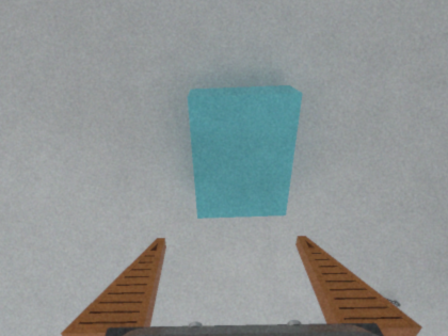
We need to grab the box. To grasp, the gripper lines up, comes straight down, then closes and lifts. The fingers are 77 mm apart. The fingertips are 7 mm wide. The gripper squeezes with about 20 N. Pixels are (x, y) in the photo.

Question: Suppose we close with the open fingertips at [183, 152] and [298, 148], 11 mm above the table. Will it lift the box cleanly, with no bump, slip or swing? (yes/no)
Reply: yes
